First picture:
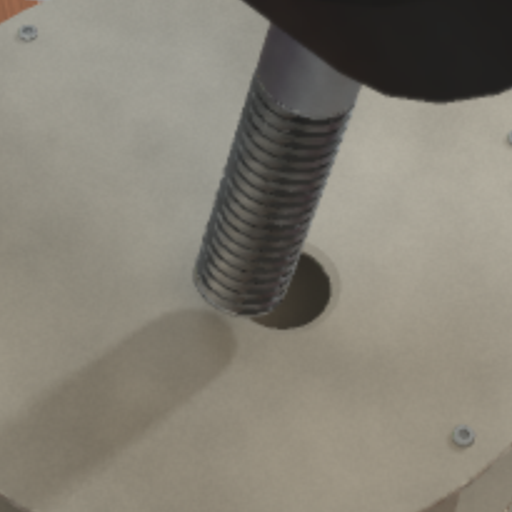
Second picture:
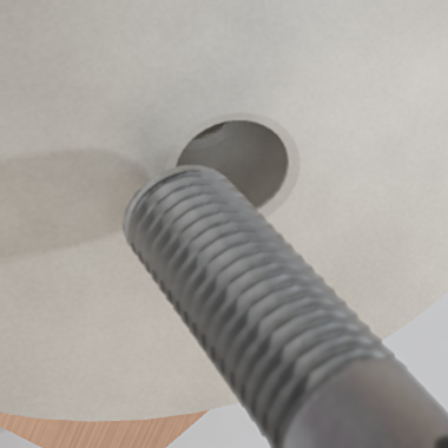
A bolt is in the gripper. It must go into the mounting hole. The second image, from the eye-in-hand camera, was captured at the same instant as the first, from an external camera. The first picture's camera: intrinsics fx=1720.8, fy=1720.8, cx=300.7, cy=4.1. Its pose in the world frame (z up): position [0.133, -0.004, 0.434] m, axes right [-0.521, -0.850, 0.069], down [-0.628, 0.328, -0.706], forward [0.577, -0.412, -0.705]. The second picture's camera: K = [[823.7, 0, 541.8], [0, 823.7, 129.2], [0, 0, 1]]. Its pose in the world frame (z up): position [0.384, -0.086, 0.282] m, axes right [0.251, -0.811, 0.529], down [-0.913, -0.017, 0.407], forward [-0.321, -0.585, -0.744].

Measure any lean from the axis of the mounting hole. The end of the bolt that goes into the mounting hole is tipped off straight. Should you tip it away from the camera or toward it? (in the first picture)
away

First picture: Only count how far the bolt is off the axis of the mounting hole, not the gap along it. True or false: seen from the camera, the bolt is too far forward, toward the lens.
True

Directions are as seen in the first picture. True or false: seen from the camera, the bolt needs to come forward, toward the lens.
False
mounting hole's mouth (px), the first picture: (281, 283)
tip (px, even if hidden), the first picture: (239, 282)
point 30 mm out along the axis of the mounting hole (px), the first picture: (290, 195)
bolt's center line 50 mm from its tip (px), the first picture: (297, 110)
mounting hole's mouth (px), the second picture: (235, 172)
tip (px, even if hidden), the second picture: (179, 211)
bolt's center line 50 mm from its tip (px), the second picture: (321, 383)
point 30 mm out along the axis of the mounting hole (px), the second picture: (280, 252)
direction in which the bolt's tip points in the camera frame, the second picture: [-0.67, -0.42, 0.61]
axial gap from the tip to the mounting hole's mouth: 11.0 mm
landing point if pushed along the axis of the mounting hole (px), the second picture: (167, 183)
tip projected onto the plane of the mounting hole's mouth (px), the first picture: (237, 313)

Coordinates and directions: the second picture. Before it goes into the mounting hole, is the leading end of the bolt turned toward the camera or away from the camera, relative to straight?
toward

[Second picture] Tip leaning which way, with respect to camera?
Toward the camera.

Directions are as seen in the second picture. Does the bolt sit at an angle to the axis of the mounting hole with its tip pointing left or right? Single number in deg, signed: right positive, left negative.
-9

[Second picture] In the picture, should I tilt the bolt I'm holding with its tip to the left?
No
